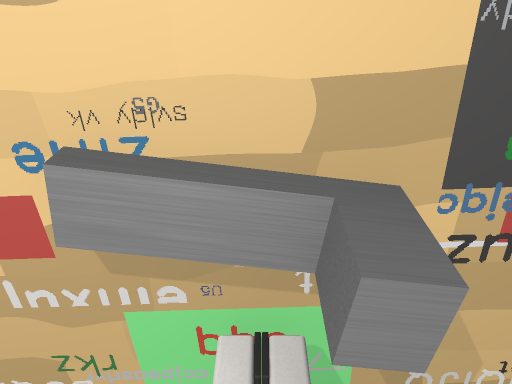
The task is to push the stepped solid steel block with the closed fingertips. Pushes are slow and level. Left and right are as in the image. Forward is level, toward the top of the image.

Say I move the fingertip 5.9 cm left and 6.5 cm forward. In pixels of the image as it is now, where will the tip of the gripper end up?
(44, 186)

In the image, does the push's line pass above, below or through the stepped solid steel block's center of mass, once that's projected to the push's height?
Below it

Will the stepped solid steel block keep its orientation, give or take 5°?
No
